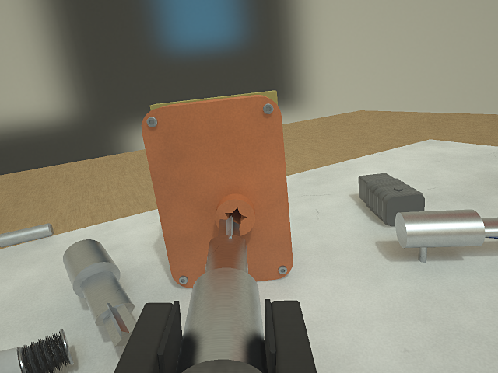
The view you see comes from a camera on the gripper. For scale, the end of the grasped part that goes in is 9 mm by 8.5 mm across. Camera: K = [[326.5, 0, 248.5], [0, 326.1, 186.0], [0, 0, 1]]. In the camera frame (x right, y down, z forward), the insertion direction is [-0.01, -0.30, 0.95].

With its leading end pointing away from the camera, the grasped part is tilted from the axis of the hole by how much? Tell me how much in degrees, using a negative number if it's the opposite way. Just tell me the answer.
0

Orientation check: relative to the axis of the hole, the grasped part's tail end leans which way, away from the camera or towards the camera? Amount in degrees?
0°

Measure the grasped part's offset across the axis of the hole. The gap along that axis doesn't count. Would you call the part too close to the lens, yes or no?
No

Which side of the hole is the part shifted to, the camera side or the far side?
The far side, 2.9 mm.

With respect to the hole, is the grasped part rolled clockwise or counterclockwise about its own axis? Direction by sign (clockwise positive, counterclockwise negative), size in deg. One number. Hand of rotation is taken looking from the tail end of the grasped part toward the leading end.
+6

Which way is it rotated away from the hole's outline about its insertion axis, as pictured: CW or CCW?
CW

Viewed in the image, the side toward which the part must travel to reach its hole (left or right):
Right

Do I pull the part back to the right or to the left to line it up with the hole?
right

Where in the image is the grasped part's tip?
(228, 224)

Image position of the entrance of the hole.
(235, 218)

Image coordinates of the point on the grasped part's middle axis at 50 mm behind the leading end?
(225, 295)

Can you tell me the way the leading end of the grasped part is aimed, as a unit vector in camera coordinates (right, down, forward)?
[-0.04, -0.31, 0.95]

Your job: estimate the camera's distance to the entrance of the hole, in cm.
14.5 cm

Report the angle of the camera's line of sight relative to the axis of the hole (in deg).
23°

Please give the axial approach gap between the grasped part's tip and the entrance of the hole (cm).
0.06 cm

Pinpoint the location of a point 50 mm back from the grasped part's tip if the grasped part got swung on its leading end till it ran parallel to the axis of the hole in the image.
(220, 293)

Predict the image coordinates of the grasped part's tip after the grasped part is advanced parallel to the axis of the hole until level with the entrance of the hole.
(228, 223)
